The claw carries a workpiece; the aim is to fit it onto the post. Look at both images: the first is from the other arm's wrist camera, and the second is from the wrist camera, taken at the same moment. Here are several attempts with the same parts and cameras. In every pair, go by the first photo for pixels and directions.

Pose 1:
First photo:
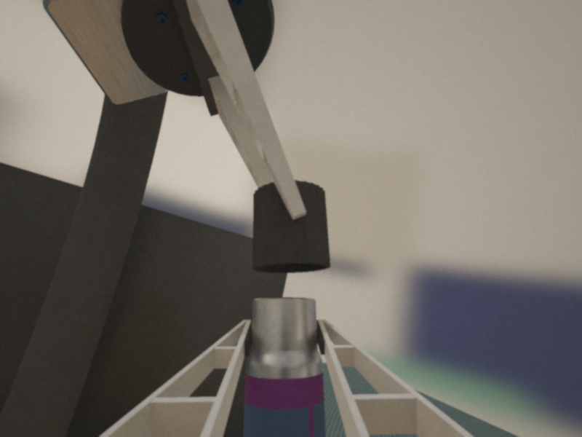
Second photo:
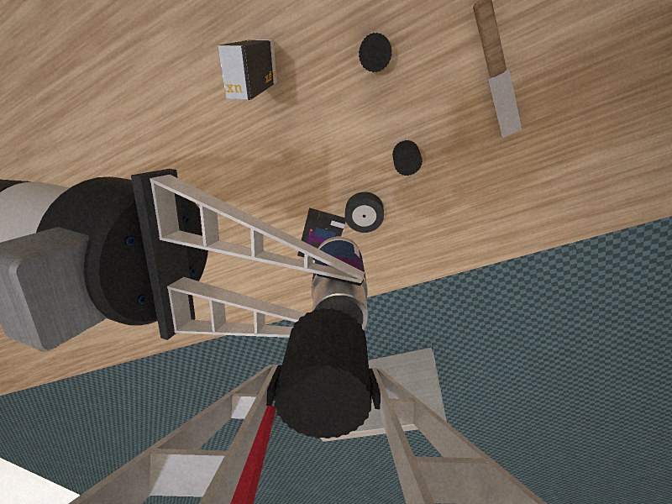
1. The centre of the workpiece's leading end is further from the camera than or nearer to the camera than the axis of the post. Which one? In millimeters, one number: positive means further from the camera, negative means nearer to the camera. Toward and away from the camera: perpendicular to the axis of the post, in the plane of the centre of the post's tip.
-4.8
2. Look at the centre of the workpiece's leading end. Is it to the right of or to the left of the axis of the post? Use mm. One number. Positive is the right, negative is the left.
3.0
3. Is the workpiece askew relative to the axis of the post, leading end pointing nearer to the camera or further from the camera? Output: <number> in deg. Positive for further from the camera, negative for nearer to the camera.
2
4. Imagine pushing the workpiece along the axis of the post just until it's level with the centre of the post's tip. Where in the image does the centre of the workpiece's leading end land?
[292, 298]

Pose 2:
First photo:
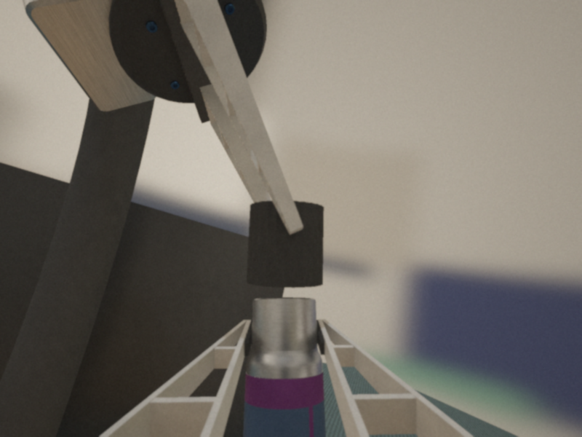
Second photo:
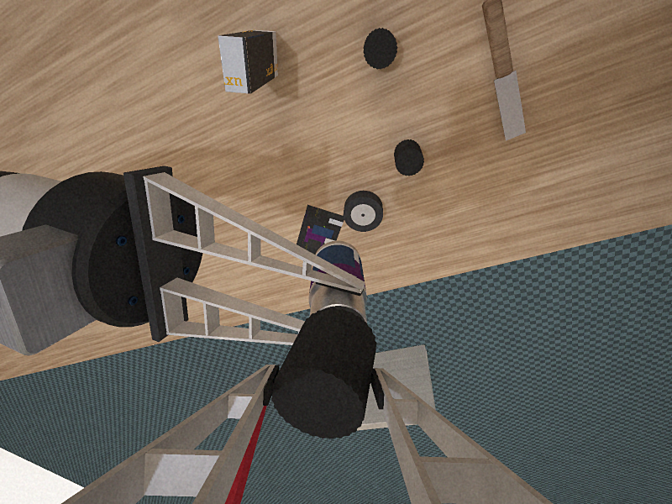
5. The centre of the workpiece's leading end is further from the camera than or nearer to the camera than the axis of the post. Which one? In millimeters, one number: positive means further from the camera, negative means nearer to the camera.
0.0
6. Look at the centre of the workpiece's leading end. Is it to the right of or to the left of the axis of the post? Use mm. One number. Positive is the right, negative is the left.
0.1
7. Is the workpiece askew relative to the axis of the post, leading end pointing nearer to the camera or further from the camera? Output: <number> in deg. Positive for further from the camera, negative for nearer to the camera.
13
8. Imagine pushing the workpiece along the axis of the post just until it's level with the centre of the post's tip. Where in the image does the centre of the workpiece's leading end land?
[284, 299]
